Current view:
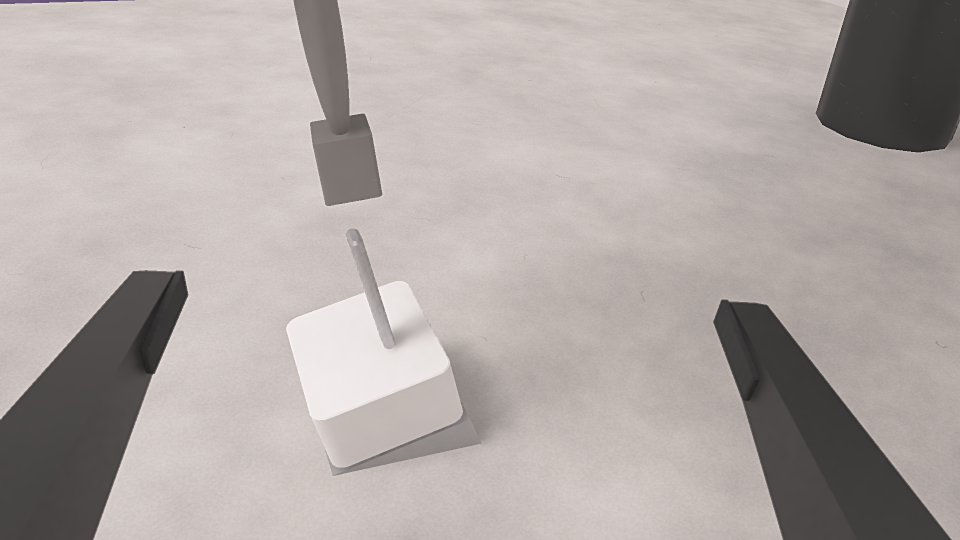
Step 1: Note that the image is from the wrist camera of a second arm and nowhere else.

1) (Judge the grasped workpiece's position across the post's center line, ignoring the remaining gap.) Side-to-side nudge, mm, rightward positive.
-2.9 mm
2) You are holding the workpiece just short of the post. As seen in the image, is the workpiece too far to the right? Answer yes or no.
Yes
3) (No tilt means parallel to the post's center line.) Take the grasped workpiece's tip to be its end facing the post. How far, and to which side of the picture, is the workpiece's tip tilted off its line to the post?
6° to the left
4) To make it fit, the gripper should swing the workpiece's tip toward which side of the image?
Right
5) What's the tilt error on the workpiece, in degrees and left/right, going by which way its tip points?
6° left
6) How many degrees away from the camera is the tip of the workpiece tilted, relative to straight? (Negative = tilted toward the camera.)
-7°
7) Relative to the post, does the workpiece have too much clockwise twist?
Yes.
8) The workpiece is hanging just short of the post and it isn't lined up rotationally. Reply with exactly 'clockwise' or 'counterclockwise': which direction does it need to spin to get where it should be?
counterclockwise
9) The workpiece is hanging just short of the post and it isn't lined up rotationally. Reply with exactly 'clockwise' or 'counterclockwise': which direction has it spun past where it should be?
clockwise
